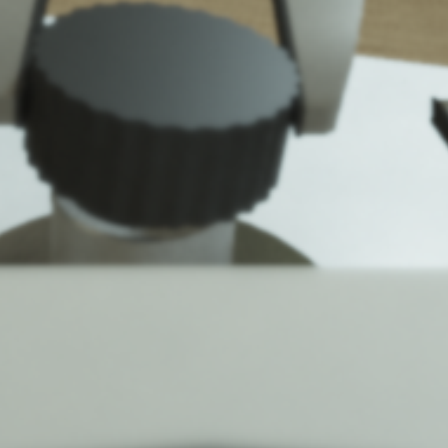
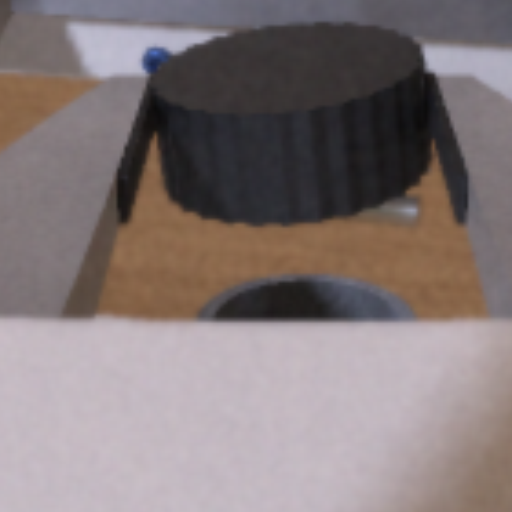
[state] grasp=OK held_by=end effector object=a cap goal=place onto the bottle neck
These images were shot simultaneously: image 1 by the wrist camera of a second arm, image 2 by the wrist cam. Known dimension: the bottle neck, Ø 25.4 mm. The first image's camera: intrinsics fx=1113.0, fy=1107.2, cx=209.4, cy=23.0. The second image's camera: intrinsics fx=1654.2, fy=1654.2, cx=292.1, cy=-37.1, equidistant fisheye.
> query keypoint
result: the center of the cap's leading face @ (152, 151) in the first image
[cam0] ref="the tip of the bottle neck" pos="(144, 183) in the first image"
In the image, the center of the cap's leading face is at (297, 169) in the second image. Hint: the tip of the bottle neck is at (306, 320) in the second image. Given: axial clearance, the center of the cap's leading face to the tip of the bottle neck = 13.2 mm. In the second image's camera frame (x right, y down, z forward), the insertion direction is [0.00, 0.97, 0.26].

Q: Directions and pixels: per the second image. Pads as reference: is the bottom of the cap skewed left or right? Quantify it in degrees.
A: Right, 6 degrees
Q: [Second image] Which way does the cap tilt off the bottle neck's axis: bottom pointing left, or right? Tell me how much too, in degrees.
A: Right, 6 degrees
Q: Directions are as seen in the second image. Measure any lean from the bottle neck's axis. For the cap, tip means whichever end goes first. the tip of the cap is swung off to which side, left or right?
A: right
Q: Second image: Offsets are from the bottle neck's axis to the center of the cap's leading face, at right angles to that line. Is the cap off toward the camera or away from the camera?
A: away from the camera
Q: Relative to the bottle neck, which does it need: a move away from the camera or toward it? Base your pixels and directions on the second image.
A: toward
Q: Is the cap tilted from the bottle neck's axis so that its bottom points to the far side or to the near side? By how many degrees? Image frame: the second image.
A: 0 degrees
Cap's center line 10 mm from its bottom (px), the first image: (164, 80)
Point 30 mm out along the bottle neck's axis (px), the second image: (307, 67)
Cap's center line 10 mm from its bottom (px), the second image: (289, 89)
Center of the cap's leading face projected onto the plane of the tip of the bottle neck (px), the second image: (297, 271)
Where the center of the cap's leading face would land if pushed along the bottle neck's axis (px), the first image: (149, 240)
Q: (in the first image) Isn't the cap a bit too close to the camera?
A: Yes
